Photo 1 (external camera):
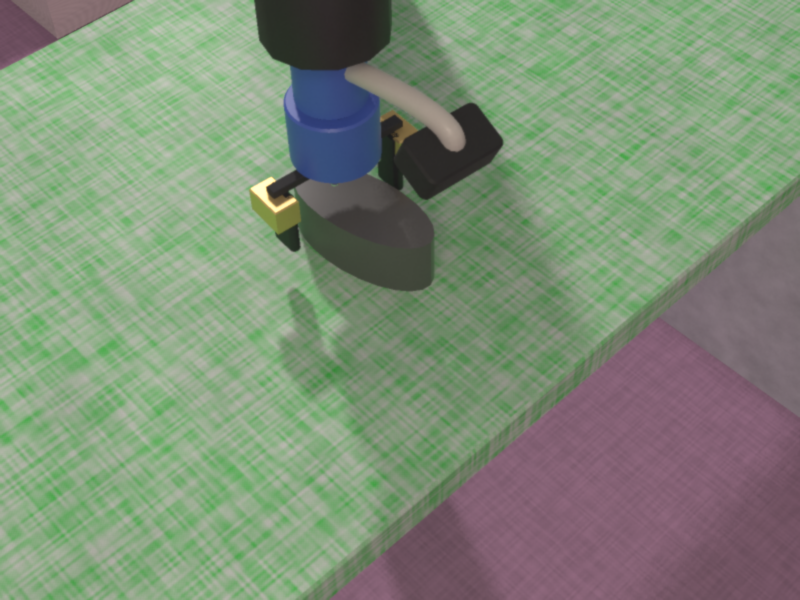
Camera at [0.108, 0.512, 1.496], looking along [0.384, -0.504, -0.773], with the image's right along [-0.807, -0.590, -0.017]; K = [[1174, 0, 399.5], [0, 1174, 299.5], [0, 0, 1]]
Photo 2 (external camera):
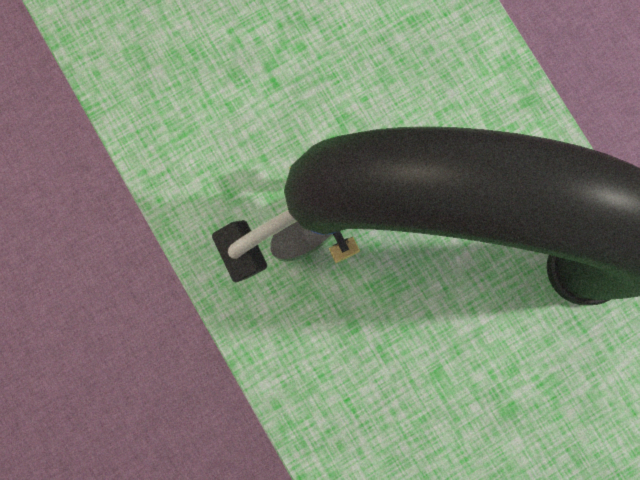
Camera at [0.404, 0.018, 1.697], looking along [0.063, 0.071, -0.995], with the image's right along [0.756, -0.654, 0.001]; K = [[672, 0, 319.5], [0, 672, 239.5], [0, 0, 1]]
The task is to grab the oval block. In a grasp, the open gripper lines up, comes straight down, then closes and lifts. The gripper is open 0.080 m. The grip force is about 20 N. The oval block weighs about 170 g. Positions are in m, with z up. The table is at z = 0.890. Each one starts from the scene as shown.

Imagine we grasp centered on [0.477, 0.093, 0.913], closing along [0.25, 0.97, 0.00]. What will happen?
It's held firmly, and lifts cleanly.

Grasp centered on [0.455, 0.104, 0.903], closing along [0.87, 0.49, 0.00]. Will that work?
No.

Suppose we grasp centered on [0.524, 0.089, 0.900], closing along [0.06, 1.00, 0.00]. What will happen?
It slips out as the fingers close.

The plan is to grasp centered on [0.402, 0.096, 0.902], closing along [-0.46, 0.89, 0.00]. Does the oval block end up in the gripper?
No

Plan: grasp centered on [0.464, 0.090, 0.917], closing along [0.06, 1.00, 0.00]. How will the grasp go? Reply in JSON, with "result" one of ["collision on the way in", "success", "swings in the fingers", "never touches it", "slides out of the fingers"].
{"result": "success"}

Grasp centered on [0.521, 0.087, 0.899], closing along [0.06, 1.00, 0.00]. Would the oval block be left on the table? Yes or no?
Yes

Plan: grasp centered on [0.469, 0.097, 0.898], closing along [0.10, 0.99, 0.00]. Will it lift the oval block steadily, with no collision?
Yes.

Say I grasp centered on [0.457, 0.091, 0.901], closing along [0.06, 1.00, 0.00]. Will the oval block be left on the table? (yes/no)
no
